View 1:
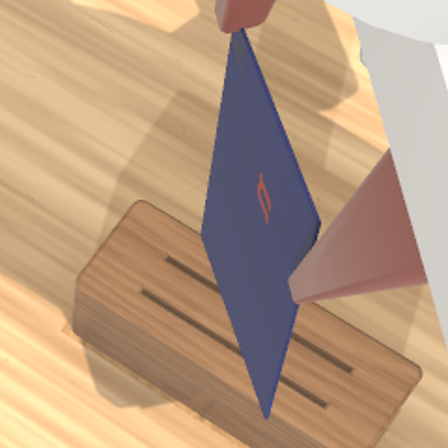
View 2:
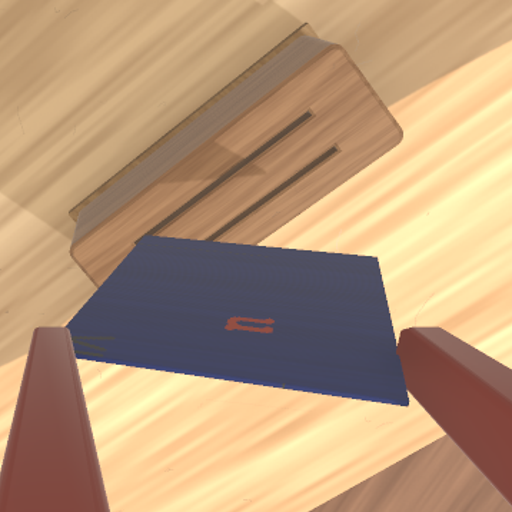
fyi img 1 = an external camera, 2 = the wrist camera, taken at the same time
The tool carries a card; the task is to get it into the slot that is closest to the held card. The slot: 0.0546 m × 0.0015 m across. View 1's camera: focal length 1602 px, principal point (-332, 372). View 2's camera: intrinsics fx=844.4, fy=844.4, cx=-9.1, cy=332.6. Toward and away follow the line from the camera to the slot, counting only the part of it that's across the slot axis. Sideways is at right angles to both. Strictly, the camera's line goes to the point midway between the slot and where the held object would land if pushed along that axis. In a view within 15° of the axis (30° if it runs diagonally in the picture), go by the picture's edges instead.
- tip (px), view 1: (233, 324)
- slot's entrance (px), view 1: (232, 345)
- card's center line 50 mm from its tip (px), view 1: (256, 212)
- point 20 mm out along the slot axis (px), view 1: (241, 321)
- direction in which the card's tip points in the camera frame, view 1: [0.20, 0.47, 0.86]
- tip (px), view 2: (256, 247)
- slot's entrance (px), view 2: (244, 215)
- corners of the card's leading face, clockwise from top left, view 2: (150, 235), (371, 255), (370, 259), (150, 238)
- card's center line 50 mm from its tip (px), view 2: (236, 307)
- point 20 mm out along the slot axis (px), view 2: (254, 235)
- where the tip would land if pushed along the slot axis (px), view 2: (245, 224)
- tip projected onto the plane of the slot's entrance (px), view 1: (223, 349)

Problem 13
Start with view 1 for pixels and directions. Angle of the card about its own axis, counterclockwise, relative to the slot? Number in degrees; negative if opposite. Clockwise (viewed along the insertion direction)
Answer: -41

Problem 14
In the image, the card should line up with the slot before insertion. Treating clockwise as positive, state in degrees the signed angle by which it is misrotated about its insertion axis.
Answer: +41°

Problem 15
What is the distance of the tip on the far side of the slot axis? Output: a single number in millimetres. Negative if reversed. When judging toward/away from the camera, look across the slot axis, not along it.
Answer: -1.8

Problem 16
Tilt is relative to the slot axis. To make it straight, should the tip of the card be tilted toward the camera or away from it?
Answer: The tip should be tilted 11° away from the camera.

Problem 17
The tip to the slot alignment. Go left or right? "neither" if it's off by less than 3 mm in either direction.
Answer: neither

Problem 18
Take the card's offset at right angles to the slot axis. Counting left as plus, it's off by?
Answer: 1.7 mm

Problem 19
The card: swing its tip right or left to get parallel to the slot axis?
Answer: left

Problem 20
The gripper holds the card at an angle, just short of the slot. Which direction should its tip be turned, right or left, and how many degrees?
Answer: Left, 5 degrees

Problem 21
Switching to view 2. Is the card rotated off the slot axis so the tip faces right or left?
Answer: right
